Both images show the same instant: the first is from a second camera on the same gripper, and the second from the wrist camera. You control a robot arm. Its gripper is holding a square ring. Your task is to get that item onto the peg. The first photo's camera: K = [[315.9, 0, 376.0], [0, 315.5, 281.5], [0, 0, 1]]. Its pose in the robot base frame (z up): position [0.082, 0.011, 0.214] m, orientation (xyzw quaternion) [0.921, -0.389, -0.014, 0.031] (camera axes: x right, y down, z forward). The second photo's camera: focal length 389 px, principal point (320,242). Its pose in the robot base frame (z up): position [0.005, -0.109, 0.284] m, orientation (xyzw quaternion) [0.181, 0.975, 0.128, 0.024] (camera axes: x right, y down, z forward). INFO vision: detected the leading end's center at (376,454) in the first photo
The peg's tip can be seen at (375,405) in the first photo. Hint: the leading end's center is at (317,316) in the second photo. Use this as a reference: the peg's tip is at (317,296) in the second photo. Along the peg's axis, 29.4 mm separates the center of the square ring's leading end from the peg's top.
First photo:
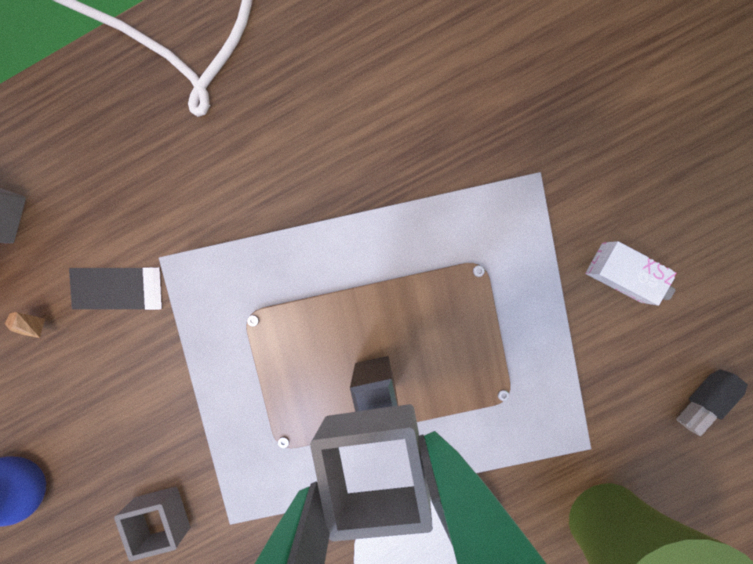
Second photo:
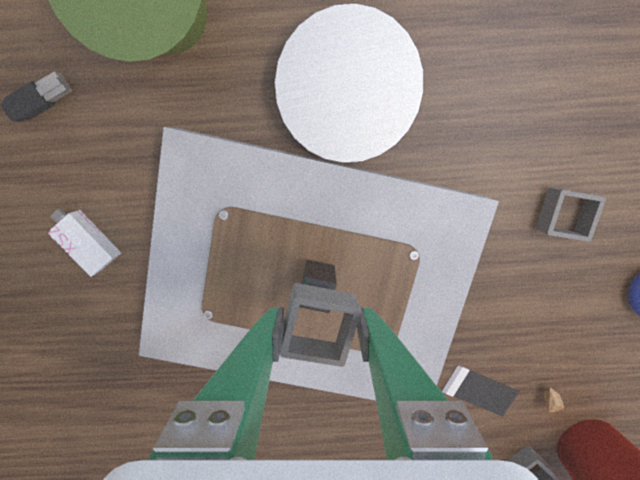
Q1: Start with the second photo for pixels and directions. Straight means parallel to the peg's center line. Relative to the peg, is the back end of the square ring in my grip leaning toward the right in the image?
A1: Yes

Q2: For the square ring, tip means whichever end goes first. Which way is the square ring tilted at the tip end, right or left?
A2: Left

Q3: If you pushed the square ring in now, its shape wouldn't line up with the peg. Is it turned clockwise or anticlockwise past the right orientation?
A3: It's turned clockwise past it.

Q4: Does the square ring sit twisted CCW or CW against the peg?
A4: It sits twisted 2° CW.

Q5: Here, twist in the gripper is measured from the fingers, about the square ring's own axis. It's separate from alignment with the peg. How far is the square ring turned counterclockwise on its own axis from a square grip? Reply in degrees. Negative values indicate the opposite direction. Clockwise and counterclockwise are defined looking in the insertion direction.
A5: -14

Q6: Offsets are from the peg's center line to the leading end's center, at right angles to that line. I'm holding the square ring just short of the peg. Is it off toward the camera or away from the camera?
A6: It's off toward the camera.

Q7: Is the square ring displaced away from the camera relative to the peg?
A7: No

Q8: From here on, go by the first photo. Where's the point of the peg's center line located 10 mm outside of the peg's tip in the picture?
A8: (375,417)

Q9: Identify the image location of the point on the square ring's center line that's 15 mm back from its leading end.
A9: (370,485)

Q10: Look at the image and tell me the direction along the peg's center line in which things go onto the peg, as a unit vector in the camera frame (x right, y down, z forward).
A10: [0.00, -0.07, 1.00]

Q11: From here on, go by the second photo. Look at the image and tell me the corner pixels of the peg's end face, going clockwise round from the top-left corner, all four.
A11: (307,282), (332,287), (326,311), (301,306)

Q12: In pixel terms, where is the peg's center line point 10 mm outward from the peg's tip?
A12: (316,304)

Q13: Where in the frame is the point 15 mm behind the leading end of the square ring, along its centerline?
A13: (320,333)

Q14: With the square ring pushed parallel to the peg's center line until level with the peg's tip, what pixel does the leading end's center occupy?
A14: (317,292)

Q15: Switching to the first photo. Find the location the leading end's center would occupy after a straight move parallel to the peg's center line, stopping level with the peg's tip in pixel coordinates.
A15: (376,411)

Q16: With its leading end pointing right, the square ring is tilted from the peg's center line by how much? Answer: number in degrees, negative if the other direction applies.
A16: 6
